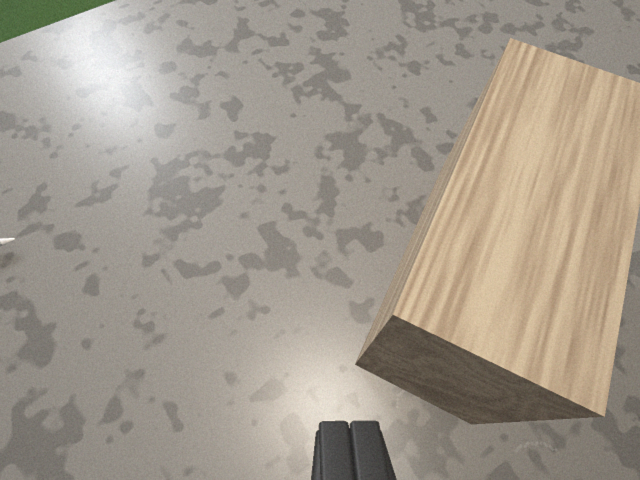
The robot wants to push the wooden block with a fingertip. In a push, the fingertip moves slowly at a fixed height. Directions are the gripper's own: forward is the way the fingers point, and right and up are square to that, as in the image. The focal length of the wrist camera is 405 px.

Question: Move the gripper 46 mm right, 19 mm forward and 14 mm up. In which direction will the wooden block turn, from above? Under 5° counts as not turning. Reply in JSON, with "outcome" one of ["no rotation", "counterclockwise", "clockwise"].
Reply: {"outcome": "counterclockwise"}

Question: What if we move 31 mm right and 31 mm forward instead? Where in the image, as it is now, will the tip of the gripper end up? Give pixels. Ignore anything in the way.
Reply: (445, 338)

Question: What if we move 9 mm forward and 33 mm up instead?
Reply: (353, 289)

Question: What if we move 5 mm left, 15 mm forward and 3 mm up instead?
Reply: (323, 374)
